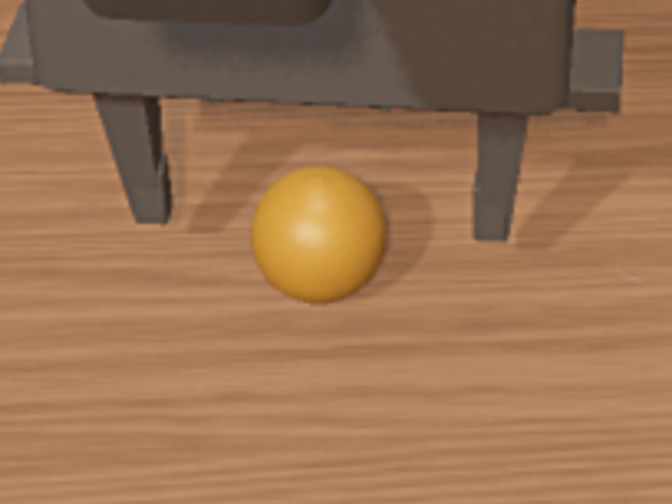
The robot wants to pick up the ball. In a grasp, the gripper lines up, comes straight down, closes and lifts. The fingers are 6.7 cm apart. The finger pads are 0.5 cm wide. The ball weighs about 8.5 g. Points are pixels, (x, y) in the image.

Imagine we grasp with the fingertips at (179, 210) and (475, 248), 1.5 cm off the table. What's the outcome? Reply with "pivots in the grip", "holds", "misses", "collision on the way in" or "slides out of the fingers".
holds
